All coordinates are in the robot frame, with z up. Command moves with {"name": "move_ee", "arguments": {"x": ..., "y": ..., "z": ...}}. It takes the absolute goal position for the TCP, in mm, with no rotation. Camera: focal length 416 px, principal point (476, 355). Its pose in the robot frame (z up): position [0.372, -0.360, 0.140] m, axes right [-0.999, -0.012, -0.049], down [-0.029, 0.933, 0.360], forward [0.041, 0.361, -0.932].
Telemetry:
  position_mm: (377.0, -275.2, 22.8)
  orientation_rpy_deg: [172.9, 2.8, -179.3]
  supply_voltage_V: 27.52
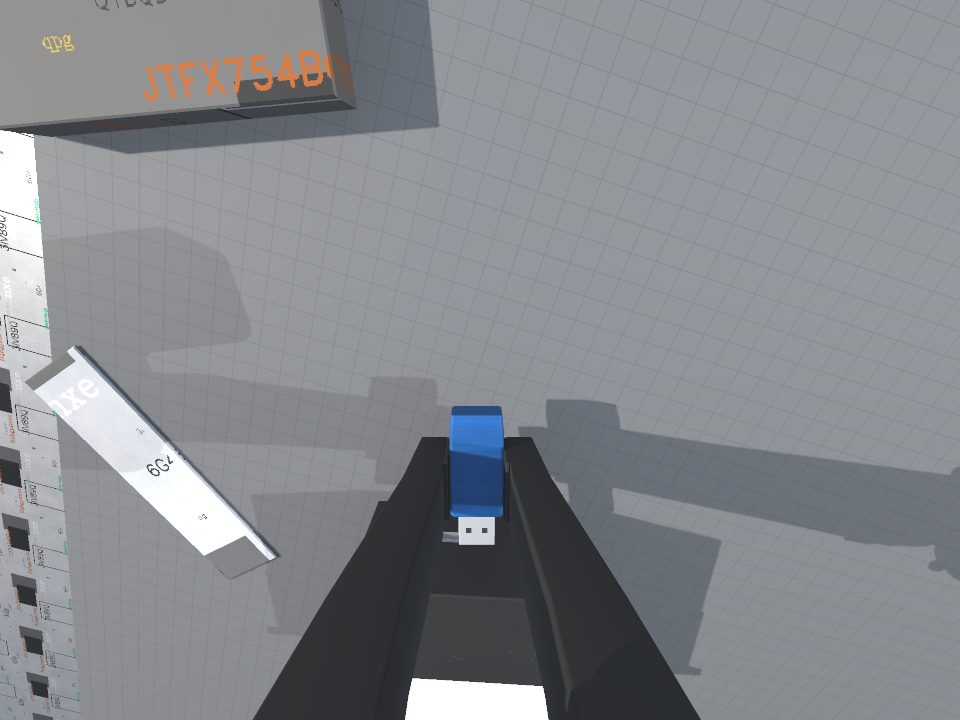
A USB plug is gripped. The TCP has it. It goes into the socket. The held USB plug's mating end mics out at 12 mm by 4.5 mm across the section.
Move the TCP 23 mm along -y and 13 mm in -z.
{"name": "move_ee", "arguments": {"x": 377.0, "y": -298.2, "z": 9.8}}
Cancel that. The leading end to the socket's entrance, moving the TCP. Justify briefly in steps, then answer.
Now at (377.0, -275.2, 22.8)
Move by (9.3, 5.7, -6.9)
x: 377.0 + 9.3 = 386.3
y: -275.2 + 5.7 = -269.5
z: 22.8 - 6.9 = 15.9
So: {"name": "move_ee", "arguments": {"x": 386.3, "y": -269.5, "z": 15.9}}
